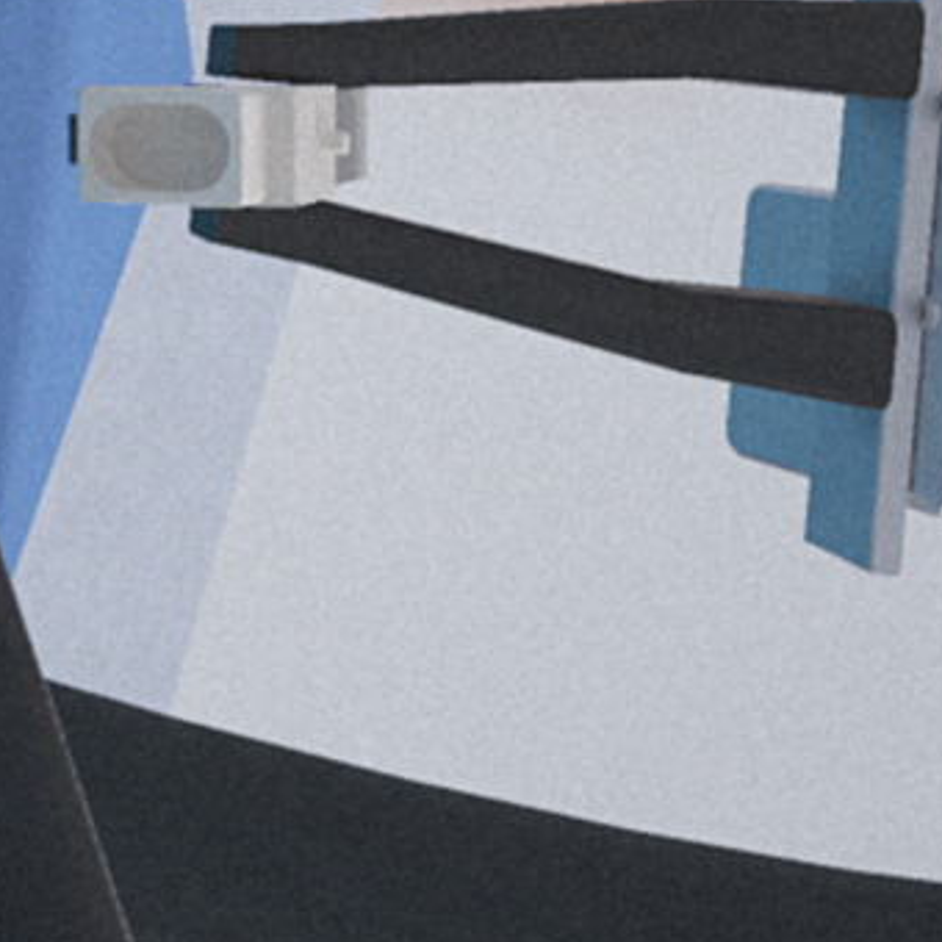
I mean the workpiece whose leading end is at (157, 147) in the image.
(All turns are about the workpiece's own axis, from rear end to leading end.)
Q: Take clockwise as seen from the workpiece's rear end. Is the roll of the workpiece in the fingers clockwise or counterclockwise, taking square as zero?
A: clockwise
